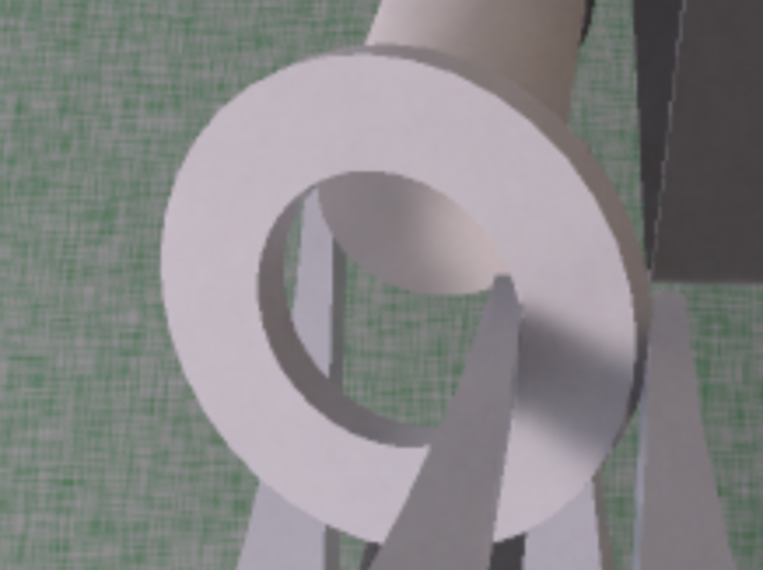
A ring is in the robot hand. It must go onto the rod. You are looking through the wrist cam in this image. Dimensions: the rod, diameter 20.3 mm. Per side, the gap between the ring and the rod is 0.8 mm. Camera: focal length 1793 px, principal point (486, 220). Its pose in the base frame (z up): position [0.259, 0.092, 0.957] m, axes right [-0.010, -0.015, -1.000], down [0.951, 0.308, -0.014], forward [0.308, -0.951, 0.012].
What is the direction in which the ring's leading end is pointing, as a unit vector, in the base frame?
[-0.01, -0.93, -0.37]

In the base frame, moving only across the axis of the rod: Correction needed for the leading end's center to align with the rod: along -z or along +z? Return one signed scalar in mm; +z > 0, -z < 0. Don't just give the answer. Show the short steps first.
Move right ≈ 0.0 mm, along [0.25, 0.03, -0.97]
Move to the far side ≈ 0.1 mm, along [0.95, -0.23, 0.23]
z: 0.0 × -0.97 + 0.1 × 0.23 = 0.0 mm
So: 0.0

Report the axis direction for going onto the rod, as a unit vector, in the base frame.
[-0.21, -0.97, -0.09]

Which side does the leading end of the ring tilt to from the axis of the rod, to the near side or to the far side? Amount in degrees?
7 degrees to the far side

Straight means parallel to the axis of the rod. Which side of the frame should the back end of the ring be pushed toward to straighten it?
Right

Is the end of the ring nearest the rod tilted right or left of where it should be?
right
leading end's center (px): (409, 294)
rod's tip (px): (435, 194)
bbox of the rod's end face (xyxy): [318, 86, 555, 295]
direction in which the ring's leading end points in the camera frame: [0.39, -0.29, 0.88]
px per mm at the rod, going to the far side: 10.2
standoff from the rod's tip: 15.8 mm
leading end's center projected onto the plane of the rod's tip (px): (435, 193)
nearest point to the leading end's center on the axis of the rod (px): (408, 295)
